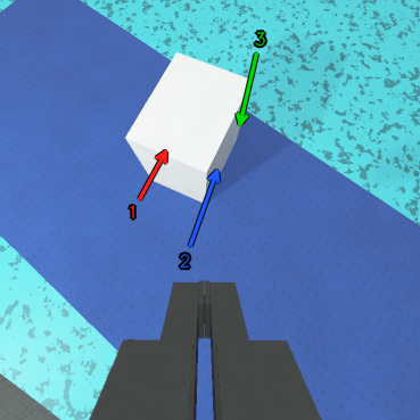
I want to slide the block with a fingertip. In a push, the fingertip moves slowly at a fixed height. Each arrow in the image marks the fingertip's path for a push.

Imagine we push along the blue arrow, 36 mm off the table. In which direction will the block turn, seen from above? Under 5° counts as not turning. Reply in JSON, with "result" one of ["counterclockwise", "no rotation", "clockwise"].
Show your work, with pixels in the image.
The push goes from (190, 245) to (216, 171).
In the image, it goes mostly up.
The center of mass is at (193, 139).
The push's line passes right of the center of mass.
Pushing up, right of the center of mass, turns it counterclockwise.
Answer: {"result": "counterclockwise"}
